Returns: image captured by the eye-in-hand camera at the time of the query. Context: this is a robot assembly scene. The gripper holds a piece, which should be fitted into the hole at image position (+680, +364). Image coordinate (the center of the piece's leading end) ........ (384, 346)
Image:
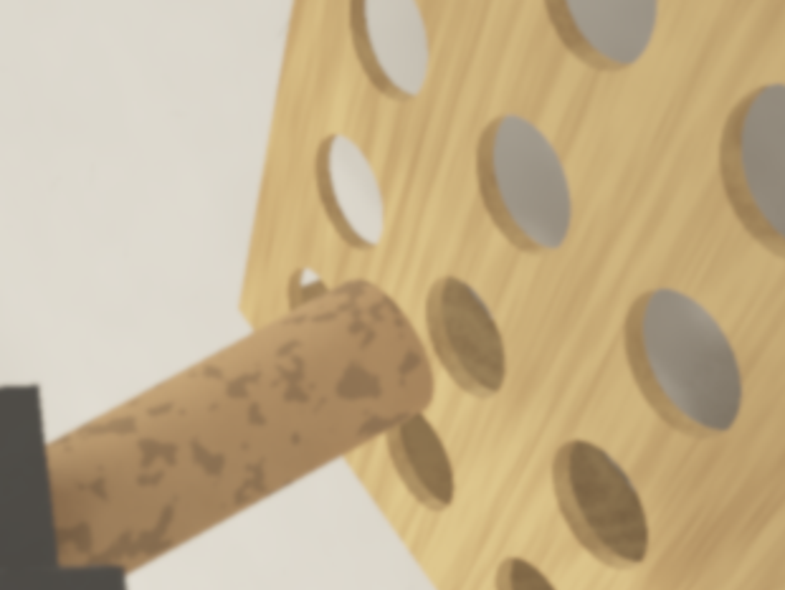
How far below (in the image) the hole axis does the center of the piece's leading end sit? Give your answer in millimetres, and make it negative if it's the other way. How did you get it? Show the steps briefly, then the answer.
Tip at (384, 346), hole at (680, 364)
Gap along the axis ≈ 28.9 mm
Pushed straight in, it lands at (636, 246)
Its miss has a component of 125.1 px up in the image
Scale that way ≈ 9.97 px/mm
Offset = 125.1 / 9.97 = 12.5 mm
Final answer: -12.5
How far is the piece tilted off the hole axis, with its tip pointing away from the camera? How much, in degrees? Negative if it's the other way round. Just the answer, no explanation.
-2
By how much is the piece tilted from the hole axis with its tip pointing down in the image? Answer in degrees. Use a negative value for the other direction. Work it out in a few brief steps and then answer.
Tip at (384, 346)
30 mm back along its center line: (122, 489)
If it were straight, that would be at (108, 455)
The difference has a component of 37.2 px down in the image
At about 10.48 px/mm, that's 37.2 / 10.48 = 3.5 mm
Its rear end leans asin(3.5 / 30) = 7° that way, so its tip points up in the image
Final answer: -7
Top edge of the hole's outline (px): (647, 290)
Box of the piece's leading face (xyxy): [338, 279, 433, 412]
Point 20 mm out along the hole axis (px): (508, 434)
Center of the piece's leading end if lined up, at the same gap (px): (430, 466)
